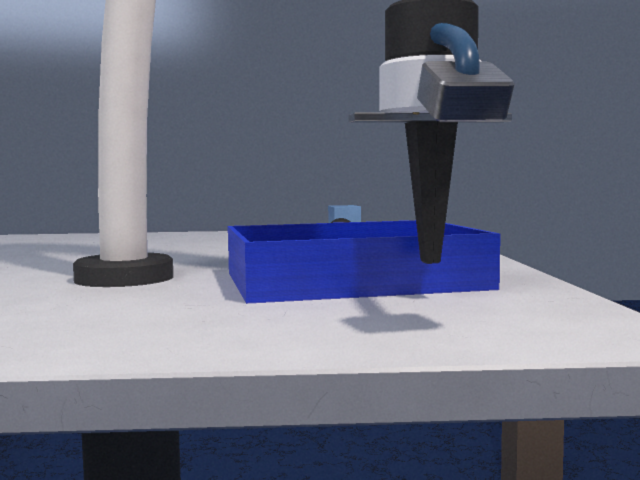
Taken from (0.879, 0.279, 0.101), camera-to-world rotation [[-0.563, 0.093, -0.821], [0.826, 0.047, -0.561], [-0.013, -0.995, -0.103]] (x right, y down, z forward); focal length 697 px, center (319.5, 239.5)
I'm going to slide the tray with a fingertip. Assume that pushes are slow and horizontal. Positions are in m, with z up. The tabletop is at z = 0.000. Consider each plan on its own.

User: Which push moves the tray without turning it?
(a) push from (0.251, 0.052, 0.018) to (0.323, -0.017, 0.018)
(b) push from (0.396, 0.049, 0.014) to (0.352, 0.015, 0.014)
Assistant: (a)

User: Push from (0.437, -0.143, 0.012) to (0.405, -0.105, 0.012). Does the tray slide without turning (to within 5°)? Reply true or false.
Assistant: true

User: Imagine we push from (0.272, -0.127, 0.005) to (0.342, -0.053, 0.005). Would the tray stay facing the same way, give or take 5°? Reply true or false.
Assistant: true

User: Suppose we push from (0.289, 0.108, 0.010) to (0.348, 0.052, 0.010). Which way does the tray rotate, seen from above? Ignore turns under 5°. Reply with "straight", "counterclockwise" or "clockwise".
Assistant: clockwise

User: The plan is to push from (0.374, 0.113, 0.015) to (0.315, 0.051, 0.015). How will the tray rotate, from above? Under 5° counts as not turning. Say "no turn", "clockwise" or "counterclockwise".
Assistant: counterclockwise
